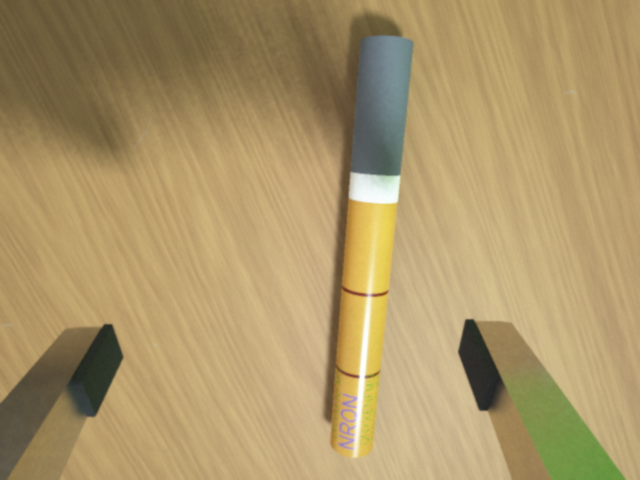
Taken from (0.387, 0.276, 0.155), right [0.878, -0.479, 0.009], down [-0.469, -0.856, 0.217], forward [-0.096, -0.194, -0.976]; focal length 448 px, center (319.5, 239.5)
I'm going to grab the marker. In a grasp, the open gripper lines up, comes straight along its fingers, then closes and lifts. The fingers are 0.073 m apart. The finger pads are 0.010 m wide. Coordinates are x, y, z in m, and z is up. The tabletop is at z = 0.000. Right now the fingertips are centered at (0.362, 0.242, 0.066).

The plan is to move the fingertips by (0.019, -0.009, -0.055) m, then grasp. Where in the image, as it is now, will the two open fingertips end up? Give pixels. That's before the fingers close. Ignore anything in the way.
(254, 265) and (472, 262)

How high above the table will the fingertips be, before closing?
0.011 m

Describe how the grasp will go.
It's held firmly, and lifts cleanly.
